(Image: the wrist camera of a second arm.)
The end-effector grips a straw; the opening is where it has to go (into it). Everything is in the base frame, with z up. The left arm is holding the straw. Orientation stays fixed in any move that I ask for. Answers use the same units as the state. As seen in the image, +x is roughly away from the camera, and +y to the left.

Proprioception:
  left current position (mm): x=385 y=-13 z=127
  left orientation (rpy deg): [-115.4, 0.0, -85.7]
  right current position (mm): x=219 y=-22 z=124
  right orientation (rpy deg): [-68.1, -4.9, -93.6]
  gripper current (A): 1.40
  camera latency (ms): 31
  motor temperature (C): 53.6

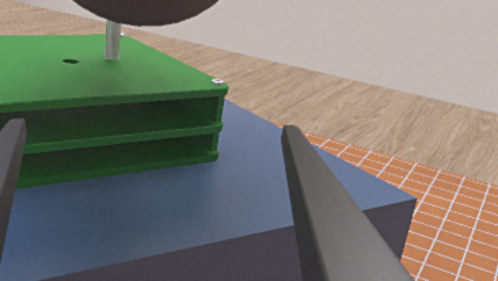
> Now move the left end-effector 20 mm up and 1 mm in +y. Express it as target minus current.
x=0 y=1 z=20
